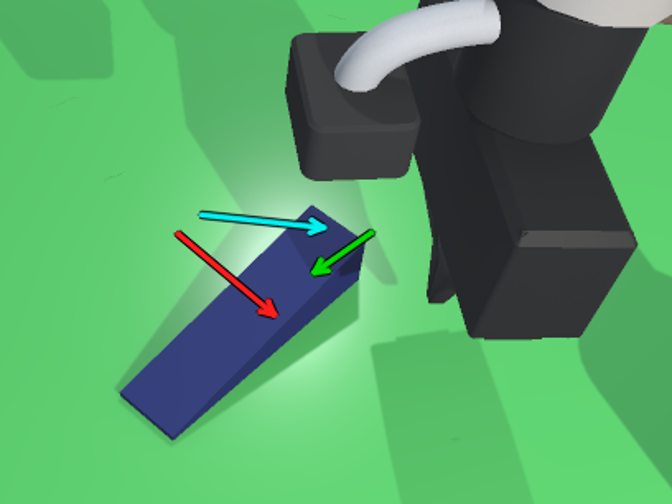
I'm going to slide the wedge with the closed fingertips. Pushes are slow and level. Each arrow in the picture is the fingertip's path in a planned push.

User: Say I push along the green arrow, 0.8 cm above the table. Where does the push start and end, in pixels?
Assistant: From (371, 232) to (314, 272)

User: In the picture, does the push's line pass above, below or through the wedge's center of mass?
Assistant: Through it

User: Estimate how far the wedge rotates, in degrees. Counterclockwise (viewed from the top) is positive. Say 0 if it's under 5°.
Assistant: 0
